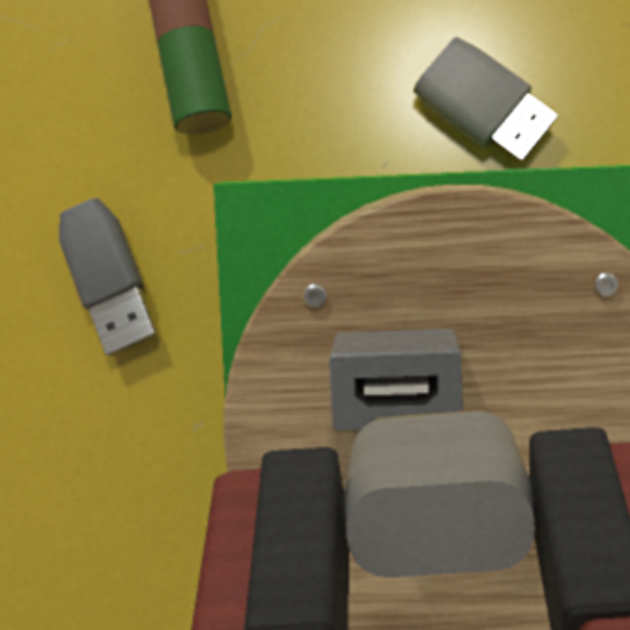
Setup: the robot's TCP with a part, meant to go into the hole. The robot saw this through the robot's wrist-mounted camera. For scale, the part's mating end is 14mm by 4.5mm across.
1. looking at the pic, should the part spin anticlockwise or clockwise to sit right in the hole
clockwise
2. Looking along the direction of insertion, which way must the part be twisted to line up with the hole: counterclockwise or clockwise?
clockwise
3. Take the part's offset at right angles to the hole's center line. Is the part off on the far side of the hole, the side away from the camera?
No
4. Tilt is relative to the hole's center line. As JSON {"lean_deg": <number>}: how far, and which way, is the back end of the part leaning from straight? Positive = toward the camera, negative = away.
{"lean_deg": 2.2}
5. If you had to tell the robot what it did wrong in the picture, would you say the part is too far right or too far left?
I'd say it's too far right.
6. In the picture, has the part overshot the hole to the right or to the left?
It has overshot to the right.
